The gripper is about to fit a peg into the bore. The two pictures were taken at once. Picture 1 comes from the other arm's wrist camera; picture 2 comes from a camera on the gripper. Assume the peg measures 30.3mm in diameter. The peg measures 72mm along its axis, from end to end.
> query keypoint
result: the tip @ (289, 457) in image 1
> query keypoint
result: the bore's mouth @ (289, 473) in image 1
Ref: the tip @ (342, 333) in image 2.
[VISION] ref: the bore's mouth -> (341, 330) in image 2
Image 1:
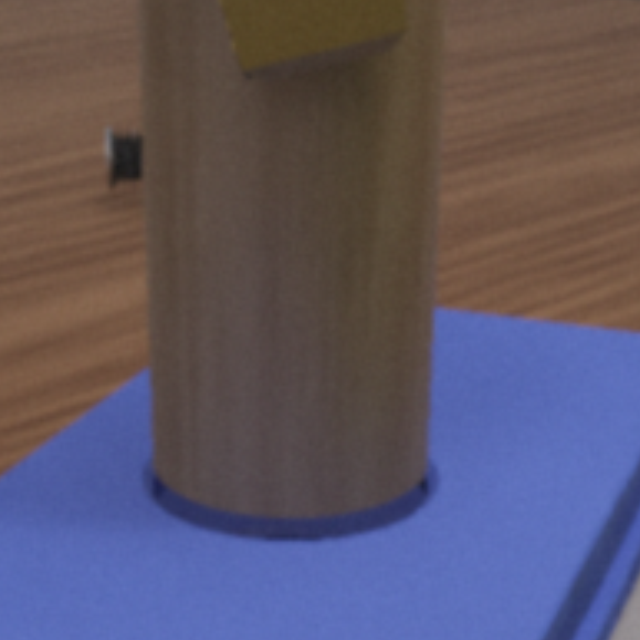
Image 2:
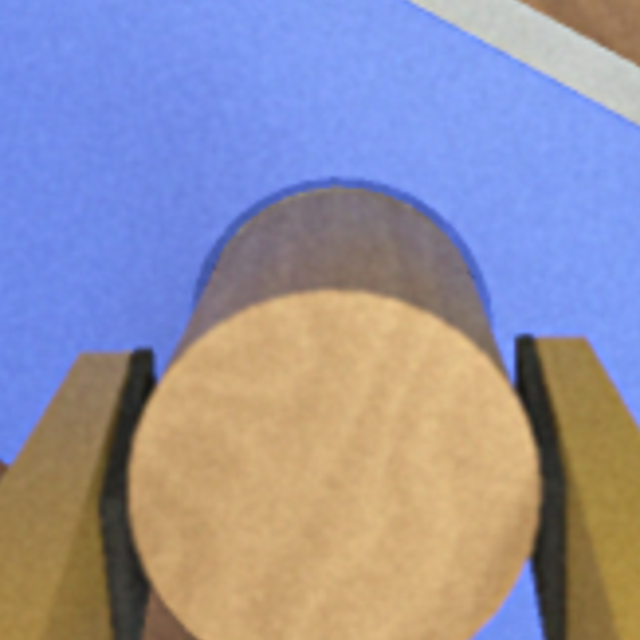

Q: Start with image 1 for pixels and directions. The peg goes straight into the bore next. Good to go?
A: Yes. It's lined up and straight, so slide it straight in.

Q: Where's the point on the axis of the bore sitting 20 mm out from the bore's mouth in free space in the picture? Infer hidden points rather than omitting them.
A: (290, 303)

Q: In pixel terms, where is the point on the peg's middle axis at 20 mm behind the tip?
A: (290, 285)

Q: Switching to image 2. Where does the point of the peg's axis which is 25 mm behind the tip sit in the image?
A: (340, 376)

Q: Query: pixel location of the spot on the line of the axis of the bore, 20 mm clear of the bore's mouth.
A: (340, 363)

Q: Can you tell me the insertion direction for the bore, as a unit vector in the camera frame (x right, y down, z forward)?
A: [-0.06, -0.26, 0.96]

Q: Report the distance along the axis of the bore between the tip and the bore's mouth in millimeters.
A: 2 mm

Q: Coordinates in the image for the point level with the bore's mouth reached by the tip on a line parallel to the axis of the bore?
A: (342, 330)

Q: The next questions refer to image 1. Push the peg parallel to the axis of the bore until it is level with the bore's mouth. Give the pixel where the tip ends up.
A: (289, 474)
